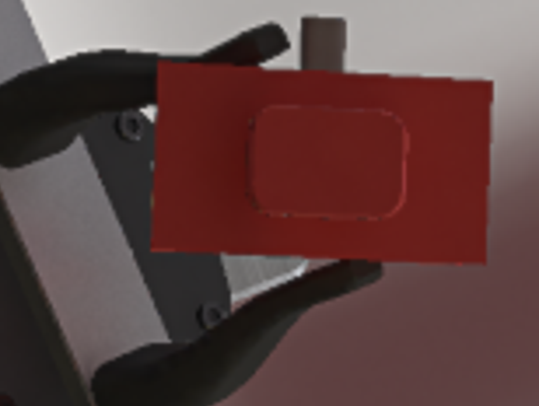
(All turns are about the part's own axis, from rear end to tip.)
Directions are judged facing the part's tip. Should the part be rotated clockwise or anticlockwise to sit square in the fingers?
Anticlockwise
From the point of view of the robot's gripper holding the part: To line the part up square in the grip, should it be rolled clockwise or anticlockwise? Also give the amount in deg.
25° clockwise
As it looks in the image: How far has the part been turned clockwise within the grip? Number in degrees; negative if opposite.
25
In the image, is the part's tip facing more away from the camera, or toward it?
Toward
